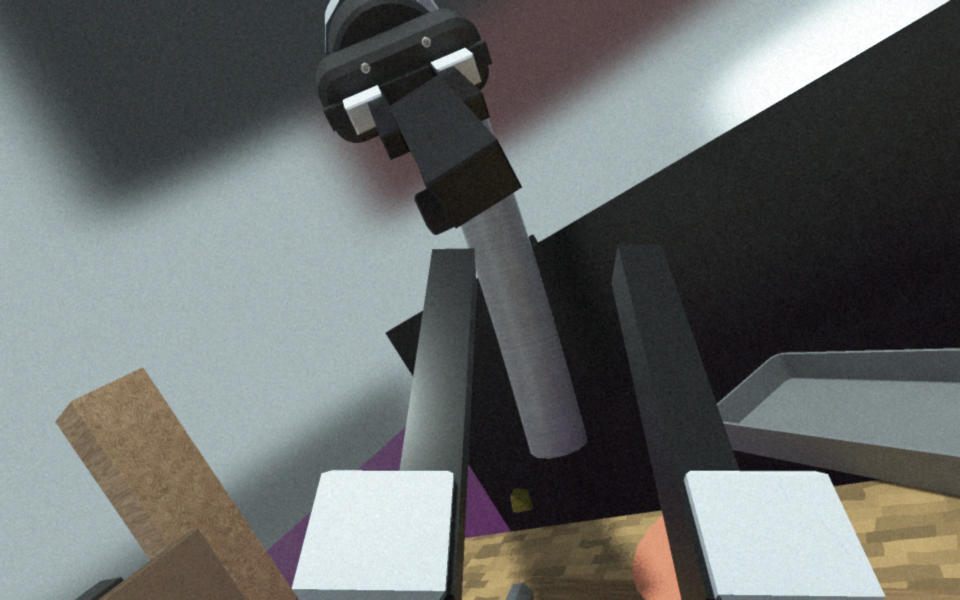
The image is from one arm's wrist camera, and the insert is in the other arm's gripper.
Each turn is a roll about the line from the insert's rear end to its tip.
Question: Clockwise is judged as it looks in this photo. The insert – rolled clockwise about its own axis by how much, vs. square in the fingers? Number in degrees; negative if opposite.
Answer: -10
